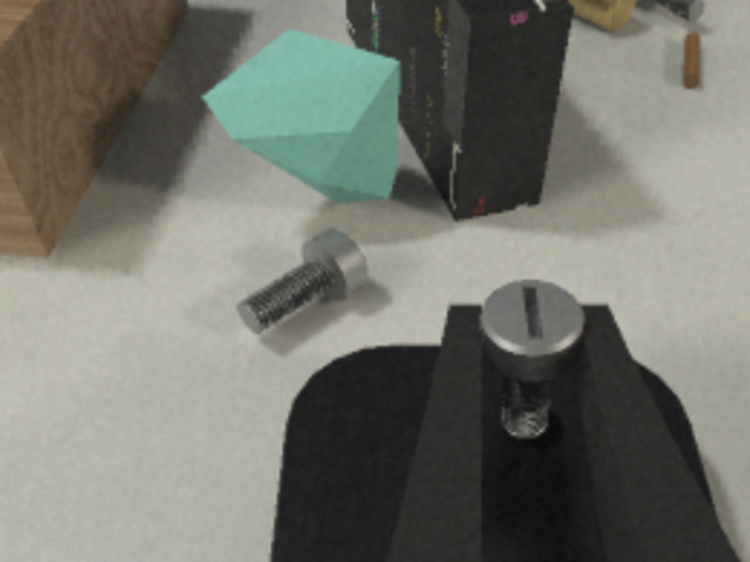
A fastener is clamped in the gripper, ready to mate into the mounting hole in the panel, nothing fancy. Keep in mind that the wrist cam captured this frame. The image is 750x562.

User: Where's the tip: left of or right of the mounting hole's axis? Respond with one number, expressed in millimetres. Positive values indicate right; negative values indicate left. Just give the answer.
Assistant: -2.8
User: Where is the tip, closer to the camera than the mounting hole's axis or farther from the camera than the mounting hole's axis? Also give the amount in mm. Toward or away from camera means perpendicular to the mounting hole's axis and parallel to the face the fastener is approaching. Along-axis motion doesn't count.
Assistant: Closer, 1.3 mm
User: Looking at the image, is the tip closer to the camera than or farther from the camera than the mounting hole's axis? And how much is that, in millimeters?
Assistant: Closer, 1.3 mm
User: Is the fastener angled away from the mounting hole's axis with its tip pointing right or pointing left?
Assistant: Right
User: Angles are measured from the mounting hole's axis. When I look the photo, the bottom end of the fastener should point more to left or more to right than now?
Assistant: left
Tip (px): (524, 420)
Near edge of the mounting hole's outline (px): (535, 448)
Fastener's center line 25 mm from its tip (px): (531, 323)
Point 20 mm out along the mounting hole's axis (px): (556, 354)
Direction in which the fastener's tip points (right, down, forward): [0.00, 0.66, 0.75]
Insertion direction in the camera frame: [-0.08, 0.66, 0.75]
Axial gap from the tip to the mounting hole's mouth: 3.0 mm
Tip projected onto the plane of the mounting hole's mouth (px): (522, 430)
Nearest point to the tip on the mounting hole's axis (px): (541, 418)
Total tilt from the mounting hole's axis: 5°
